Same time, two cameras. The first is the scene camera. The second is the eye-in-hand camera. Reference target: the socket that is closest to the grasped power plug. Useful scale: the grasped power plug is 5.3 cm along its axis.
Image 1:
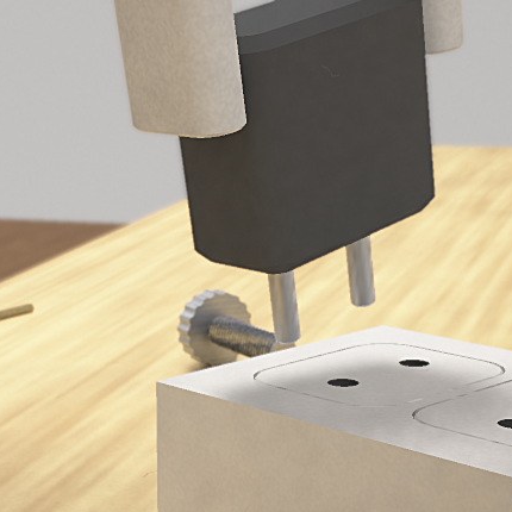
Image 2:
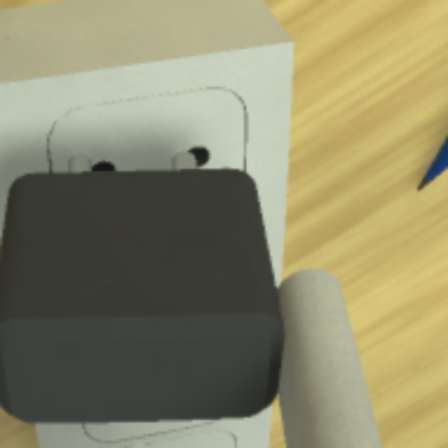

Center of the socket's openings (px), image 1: (379, 372)
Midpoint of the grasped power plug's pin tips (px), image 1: (326, 321)
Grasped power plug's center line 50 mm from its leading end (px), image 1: (296, 28)
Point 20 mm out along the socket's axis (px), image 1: (383, 257)
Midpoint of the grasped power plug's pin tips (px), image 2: (131, 161)
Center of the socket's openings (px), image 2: (150, 164)
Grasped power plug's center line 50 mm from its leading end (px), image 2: (136, 365)
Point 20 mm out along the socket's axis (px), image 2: (174, 227)
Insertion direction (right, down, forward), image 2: [-0.21, -0.49, 0.85]
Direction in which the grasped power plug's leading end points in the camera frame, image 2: [-0.02, -0.51, 0.86]
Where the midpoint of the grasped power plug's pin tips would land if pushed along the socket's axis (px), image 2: (122, 135)
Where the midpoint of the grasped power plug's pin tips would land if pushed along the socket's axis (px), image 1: (325, 369)

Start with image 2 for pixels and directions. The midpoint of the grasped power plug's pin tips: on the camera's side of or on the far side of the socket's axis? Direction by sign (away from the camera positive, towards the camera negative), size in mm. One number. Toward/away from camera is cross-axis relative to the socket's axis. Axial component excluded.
-8.8

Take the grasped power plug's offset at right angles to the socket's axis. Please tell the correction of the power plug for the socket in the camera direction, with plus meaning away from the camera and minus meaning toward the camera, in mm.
+8.8 mm

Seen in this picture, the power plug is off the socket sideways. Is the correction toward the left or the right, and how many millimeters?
Toward the right, 3.1 mm

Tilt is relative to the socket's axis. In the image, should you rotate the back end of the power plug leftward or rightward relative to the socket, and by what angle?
Rightward, 10.5°

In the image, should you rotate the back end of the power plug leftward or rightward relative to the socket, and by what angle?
Rightward, 10.5°

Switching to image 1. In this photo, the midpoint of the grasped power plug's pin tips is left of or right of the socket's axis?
Left

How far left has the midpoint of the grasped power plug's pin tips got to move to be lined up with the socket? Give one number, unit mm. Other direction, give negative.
-9.3

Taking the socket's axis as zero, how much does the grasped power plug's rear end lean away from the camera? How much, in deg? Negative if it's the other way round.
-8.4

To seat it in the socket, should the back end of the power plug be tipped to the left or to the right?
right
